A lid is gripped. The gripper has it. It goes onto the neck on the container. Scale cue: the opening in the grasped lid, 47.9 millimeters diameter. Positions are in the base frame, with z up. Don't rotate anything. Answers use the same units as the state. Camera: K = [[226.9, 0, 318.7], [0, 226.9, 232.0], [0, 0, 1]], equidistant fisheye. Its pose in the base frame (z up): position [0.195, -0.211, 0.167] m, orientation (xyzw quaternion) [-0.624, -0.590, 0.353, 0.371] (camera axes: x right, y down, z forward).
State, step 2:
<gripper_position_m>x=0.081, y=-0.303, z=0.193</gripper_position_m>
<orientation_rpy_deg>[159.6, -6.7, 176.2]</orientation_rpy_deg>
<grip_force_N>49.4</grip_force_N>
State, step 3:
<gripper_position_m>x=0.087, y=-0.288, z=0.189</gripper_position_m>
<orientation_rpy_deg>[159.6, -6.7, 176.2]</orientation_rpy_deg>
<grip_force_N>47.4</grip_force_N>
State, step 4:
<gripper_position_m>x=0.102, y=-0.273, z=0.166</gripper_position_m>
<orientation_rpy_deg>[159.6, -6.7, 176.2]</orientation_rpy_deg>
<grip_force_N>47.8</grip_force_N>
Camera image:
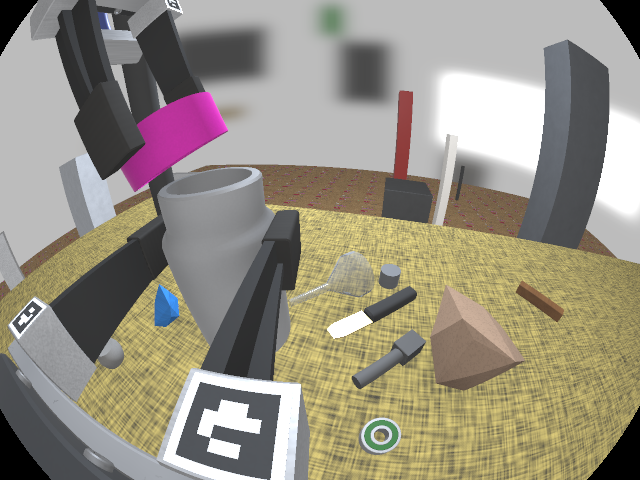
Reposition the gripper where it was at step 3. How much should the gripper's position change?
x=-0.015, y=-0.015, z=0.023
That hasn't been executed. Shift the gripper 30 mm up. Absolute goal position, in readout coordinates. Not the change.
x=0.102, y=-0.273, z=0.196
